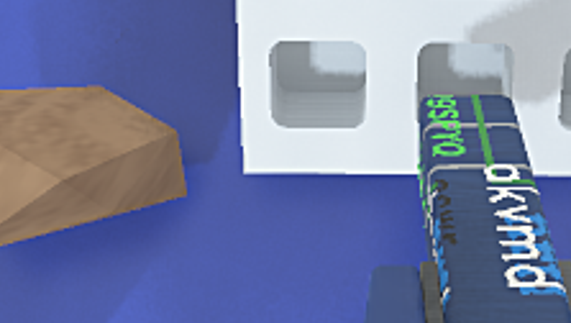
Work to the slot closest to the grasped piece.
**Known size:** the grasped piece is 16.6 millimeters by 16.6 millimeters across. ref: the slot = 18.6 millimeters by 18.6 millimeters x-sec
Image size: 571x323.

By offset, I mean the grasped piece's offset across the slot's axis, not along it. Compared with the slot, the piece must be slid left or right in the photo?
Right
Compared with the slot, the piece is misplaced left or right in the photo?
Left
